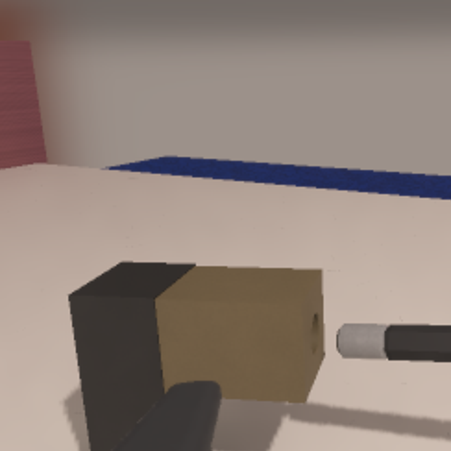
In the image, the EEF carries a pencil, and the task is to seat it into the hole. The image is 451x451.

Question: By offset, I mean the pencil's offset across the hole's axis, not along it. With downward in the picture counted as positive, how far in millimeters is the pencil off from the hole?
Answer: +1.4 mm
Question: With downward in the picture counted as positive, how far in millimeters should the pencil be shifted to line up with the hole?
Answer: -1.4 mm
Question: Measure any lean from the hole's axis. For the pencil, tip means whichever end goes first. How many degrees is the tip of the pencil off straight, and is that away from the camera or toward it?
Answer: 13°, away from the camera
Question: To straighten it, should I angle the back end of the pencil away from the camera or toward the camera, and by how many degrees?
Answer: Away from the camera, 13 degrees
